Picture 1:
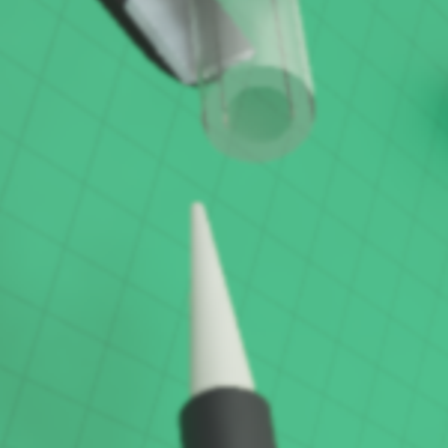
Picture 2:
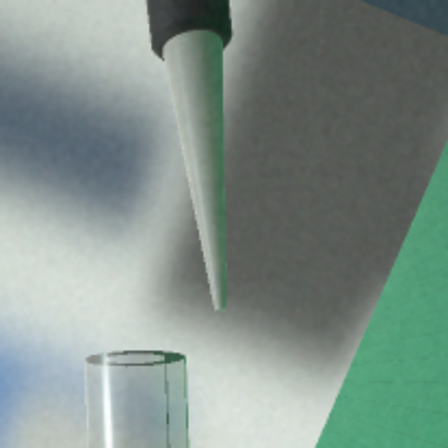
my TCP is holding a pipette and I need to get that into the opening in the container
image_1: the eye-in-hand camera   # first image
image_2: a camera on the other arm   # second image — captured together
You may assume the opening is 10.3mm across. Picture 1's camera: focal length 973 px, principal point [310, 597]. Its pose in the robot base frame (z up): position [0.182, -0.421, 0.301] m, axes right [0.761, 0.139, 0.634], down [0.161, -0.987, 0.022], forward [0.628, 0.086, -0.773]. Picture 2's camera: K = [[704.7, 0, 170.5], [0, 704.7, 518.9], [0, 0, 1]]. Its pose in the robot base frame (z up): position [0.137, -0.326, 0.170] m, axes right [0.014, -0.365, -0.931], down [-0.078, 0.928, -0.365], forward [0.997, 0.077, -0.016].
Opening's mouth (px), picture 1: [259, 116]
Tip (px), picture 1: [197, 207]
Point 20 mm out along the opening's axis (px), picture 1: [273, 219]
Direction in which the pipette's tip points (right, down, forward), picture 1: [-0.15, -0.87, 0.46]
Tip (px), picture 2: [220, 309]
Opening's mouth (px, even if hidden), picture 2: [135, 358]
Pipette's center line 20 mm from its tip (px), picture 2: [206, 180]
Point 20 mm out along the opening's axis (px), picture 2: [130, 235]
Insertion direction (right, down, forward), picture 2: [0.03, 1.00, 0.08]
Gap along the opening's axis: 7 mm
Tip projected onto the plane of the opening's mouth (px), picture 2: [221, 353]
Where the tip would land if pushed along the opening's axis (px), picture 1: [193, 173]
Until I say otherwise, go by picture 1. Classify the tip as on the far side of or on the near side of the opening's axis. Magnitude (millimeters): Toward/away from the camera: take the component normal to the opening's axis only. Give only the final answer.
9 mm to the far side
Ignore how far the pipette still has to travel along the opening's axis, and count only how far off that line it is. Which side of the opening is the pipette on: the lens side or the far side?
the far side
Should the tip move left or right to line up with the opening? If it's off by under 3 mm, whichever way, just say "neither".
Right
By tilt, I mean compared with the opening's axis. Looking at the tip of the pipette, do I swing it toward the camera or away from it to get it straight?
Toward
